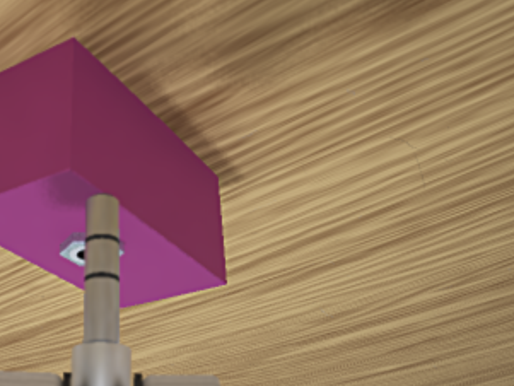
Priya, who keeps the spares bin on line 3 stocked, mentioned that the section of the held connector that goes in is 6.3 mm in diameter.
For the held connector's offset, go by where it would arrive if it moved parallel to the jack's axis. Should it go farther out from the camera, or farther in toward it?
Farther out from the camera, 26.9 mm.

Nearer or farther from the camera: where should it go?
farther

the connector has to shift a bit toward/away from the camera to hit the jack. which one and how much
away, 26.9 mm

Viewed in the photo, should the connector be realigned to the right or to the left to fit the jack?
Left

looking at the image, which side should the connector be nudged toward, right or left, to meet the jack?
left
